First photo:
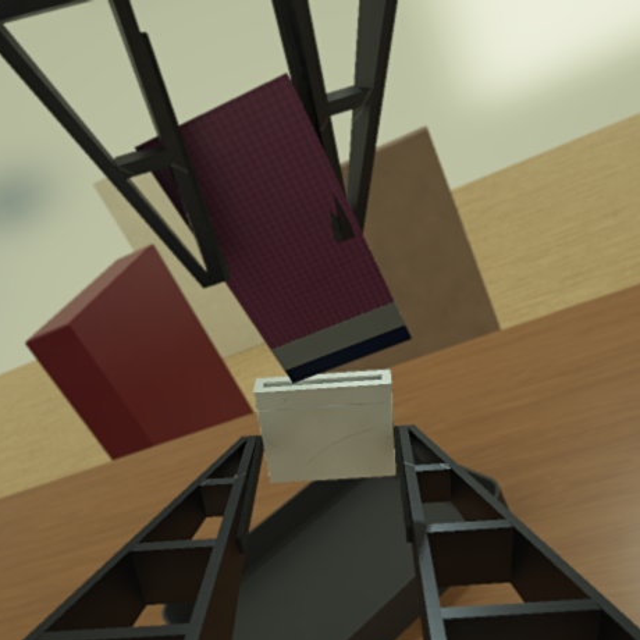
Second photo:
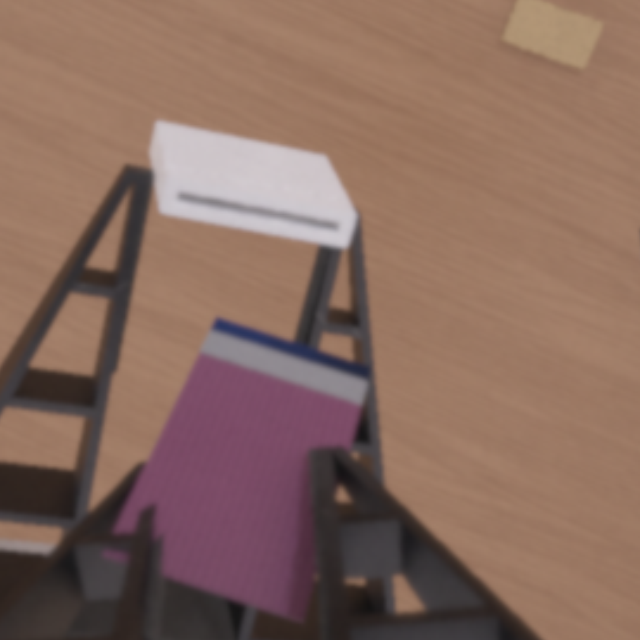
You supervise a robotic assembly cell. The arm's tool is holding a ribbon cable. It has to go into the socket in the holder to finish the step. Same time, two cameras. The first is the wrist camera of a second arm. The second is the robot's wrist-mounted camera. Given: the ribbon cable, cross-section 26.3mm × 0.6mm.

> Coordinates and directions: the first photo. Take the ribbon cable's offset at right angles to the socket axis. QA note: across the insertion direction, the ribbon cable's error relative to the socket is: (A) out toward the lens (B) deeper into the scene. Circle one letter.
A
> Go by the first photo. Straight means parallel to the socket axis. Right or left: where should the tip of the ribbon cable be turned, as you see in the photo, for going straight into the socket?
left
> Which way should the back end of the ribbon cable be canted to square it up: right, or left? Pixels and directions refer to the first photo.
It should be canted right.
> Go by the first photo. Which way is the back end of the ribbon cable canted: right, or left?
It's canted left.
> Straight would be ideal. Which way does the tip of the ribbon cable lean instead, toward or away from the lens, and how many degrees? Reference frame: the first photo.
Away from the lens, 10°
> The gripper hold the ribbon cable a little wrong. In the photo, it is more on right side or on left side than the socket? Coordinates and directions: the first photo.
Right side
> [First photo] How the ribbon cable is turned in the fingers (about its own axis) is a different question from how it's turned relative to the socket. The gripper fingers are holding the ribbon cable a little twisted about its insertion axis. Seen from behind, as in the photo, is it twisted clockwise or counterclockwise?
Clockwise
